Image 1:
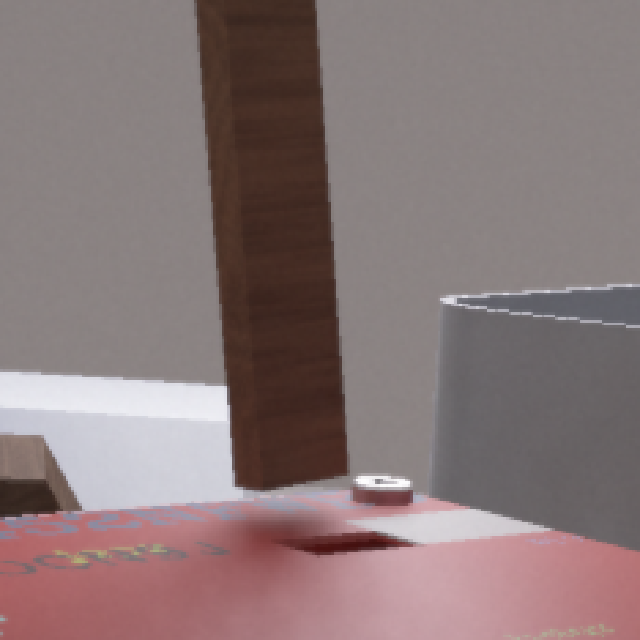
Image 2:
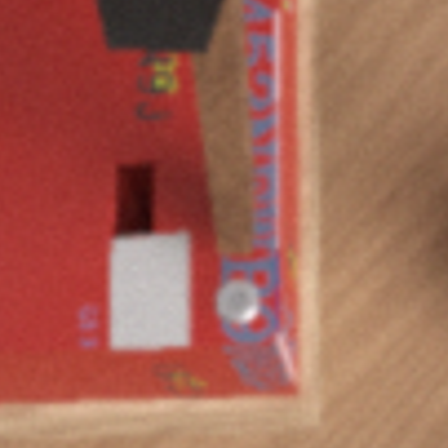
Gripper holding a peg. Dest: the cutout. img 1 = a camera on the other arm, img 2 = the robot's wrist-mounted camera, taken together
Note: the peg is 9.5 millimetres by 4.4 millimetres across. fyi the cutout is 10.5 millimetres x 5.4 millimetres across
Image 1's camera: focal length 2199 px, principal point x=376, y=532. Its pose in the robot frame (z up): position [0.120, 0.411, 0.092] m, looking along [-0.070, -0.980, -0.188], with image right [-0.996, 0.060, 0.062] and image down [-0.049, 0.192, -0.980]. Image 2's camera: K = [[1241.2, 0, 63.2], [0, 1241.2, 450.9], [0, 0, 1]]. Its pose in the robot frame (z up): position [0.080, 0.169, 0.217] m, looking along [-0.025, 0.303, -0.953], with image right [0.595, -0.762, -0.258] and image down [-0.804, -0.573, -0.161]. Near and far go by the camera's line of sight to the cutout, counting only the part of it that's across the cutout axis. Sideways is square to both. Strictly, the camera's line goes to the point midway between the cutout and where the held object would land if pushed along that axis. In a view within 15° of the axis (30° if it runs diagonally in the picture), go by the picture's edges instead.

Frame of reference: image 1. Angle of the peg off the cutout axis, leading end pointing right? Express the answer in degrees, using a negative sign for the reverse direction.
7

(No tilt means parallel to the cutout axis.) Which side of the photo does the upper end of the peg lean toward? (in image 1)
The left.

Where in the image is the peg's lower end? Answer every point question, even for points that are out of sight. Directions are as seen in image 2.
x=237, y=222

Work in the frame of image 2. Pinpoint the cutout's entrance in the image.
x=132, y=198

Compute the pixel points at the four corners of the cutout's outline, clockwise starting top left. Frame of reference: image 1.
x=278, y=541, x=376, y=532, x=417, y=544, x=319, y=554

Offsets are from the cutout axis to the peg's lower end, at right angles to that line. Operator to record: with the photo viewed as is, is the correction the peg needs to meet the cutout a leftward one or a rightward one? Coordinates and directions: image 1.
Rightward

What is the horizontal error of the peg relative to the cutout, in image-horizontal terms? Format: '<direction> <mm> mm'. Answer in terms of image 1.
left 5.1 mm

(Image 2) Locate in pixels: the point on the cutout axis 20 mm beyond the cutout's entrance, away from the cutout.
x=99, y=139

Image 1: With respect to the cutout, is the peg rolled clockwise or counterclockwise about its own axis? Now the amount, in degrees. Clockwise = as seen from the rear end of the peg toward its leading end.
2° clockwise

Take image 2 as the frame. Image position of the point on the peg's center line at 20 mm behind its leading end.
x=230, y=147

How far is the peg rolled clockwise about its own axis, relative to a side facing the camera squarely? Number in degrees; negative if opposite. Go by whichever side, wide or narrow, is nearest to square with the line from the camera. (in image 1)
-35

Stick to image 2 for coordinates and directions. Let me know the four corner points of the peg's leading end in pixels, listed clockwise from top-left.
x=222, y=190, x=256, y=189, x=253, y=256, x=219, y=256

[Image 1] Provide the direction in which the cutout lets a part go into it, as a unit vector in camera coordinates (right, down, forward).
[-0.06, 0.98, 0.19]

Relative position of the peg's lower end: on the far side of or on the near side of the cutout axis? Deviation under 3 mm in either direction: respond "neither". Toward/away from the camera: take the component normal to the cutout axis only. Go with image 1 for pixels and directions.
far side

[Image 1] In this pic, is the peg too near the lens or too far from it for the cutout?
Too far

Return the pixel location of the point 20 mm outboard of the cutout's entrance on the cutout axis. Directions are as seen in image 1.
x=363, y=300

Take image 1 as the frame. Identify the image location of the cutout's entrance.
x=348, y=542

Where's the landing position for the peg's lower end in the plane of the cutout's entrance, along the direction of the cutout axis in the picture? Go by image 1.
x=290, y=507

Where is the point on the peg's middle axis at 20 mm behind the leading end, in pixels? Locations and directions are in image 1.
x=275, y=255

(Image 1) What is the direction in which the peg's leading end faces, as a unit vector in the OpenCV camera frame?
[0.07, 0.98, 0.19]

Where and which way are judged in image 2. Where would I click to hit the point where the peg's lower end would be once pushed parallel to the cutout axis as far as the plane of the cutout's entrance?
x=240, y=228

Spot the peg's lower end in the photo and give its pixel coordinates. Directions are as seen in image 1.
x=292, y=480

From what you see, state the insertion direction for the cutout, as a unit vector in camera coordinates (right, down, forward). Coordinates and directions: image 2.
[0.26, 0.16, 0.95]

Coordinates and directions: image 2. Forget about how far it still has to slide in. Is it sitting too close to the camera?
Yes

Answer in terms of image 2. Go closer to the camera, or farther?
Farther.

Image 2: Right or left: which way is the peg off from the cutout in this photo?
It's off to the right.
